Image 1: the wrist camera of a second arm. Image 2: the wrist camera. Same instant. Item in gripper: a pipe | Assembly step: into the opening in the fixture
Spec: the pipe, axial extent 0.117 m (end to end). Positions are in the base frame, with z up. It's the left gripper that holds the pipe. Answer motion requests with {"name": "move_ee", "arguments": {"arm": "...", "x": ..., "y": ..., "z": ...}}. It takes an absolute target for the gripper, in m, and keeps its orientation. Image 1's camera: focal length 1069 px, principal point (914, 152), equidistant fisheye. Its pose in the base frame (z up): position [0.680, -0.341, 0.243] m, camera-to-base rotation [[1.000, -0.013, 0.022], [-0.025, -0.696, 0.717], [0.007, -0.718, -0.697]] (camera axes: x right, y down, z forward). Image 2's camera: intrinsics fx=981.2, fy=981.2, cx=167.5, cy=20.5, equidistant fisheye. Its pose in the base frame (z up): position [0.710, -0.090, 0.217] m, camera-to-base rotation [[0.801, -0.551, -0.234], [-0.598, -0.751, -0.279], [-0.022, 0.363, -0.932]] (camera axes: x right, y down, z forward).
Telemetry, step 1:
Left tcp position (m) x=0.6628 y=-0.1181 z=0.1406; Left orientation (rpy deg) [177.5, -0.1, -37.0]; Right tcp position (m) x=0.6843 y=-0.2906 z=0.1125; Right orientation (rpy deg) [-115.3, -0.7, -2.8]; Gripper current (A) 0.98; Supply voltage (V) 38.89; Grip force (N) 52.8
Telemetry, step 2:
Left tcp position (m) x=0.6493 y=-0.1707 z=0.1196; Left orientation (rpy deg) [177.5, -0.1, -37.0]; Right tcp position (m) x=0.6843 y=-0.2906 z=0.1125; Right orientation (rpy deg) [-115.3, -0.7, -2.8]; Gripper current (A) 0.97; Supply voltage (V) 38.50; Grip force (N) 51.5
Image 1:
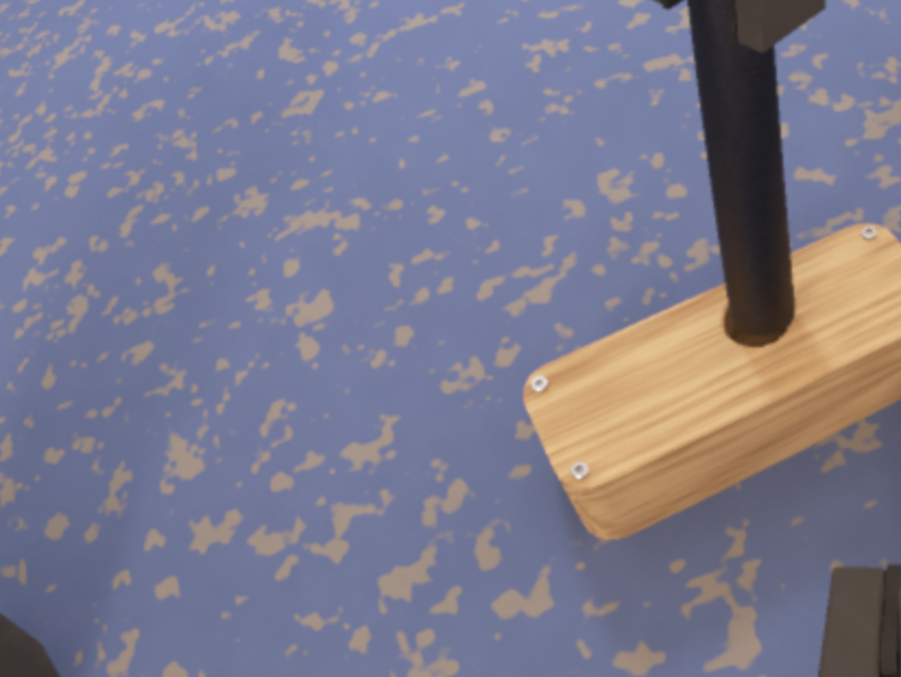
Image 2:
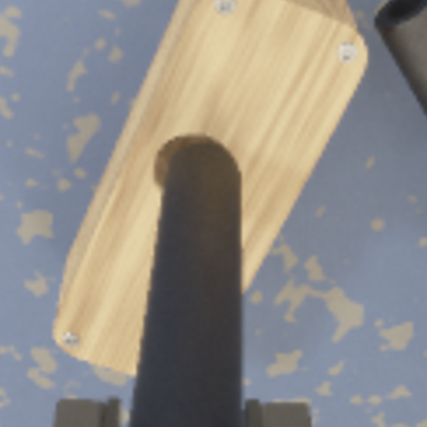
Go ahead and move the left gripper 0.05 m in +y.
{"name": "move_ee", "arguments": {"arm": "left", "x": 0.6493, "y": -0.1207, "z": 0.1196}}
